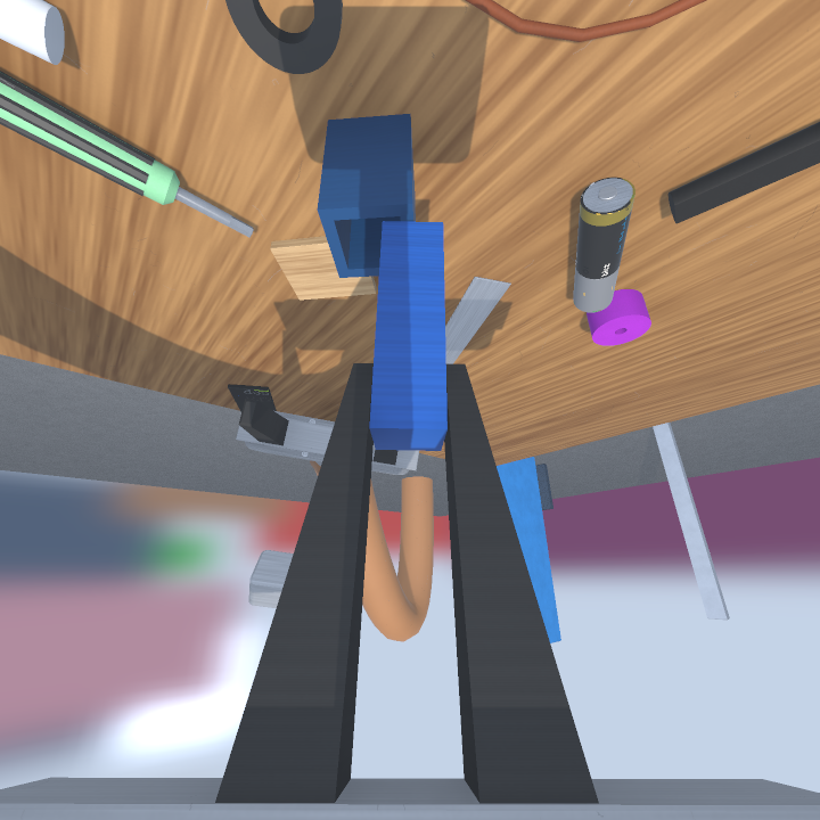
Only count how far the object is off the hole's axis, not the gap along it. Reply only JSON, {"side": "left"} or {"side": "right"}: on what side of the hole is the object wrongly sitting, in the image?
{"side": "right"}

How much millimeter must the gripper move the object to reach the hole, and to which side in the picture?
14.5 mm to the left

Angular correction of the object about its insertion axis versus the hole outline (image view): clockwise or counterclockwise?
counterclockwise

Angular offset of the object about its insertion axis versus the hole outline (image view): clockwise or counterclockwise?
clockwise

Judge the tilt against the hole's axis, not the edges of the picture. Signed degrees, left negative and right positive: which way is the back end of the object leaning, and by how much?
-2°

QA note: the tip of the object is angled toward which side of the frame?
Right

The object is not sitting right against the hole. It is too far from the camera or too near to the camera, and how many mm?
Too near to the camera, by 2.3 mm.

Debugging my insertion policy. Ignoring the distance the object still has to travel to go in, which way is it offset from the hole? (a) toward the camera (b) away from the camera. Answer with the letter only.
a

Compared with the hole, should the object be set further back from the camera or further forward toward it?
Further back
